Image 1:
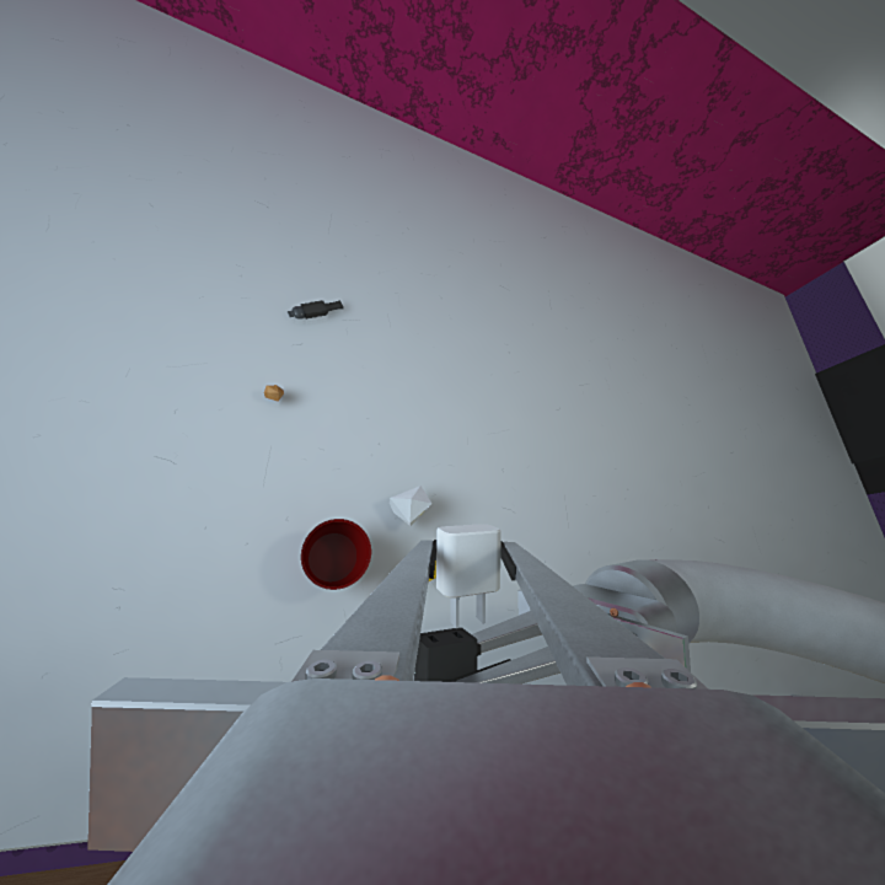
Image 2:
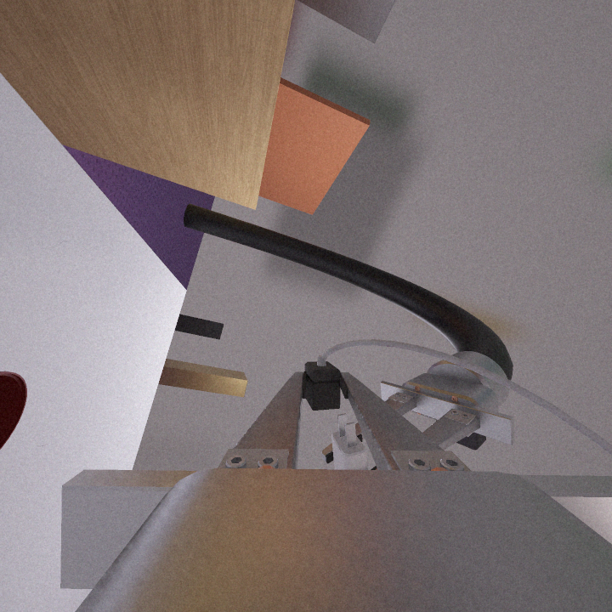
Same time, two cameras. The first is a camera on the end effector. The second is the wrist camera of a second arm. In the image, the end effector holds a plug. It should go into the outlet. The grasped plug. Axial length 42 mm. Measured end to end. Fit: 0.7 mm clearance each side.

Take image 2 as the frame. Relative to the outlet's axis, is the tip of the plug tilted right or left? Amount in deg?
left, 5.4°
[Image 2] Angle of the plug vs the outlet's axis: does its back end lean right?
yes
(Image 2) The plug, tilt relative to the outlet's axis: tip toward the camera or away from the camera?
toward
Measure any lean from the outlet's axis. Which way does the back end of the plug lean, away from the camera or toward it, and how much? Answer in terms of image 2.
Away from the camera, 4.4 degrees.
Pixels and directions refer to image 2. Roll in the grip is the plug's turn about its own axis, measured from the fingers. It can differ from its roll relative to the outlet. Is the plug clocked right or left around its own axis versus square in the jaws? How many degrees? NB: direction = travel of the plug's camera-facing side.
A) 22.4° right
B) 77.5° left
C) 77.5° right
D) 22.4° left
D
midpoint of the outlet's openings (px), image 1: [445, 636]
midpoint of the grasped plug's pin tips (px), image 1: [467, 623]
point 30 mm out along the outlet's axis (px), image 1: [446, 570]
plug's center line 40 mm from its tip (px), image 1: [468, 532]
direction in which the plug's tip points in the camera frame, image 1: [-0.01, 1.00, -0.02]
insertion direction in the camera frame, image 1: [-0.01, 0.99, -0.14]
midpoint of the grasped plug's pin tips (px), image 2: [345, 418]
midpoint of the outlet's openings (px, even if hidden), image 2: [321, 401]
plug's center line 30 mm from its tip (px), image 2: [349, 462]
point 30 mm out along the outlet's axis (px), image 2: [321, 448]
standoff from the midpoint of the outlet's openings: 10.4 mm
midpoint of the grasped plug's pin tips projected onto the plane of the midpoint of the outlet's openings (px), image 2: [345, 402]
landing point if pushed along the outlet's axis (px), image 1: [467, 648]
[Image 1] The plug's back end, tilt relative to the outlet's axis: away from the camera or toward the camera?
toward
